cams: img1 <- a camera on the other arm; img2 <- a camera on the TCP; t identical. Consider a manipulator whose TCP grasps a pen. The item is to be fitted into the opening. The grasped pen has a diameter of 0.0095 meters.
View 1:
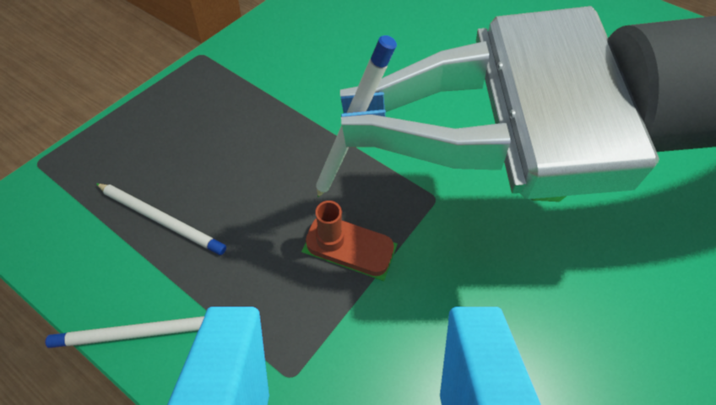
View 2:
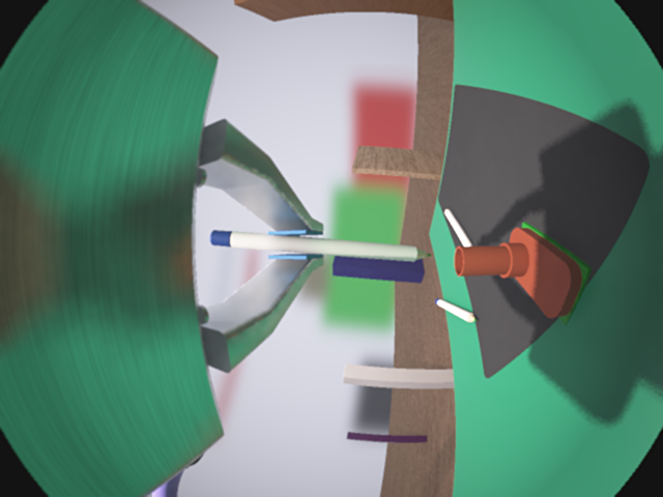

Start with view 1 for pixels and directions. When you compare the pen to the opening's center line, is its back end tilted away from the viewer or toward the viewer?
Away
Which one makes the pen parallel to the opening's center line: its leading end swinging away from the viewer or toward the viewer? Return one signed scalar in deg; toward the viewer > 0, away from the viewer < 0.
-4.4
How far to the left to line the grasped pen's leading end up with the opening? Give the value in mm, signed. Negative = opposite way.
-6.6
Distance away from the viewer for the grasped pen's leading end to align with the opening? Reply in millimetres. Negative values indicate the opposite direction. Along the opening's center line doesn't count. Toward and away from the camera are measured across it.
-4.2
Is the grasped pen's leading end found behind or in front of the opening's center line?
Behind
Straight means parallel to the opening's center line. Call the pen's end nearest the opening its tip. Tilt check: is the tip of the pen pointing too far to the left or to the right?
left
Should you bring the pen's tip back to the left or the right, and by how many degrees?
The right, 17.6°
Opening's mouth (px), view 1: [328, 212]
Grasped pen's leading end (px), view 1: [318, 196]
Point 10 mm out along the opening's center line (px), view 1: [328, 205]
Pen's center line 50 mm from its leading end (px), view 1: [337, 152]
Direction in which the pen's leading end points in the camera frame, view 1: [-0.31, 0.55, 0.78]
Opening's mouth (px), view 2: [458, 261]
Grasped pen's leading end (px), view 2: [430, 255]
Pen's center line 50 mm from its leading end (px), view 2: [356, 249]
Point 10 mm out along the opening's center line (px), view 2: [444, 261]
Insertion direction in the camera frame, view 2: [0.98, -0.01, -0.20]
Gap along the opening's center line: 17.4 mm
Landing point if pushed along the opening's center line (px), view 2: [455, 254]
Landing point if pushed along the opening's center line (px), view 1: [319, 207]
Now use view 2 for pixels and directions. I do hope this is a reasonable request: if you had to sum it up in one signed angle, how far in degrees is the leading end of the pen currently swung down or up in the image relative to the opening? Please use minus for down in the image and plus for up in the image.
-4.2°
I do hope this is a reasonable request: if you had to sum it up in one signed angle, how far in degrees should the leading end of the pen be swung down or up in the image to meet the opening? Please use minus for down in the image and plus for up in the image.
+4.2°
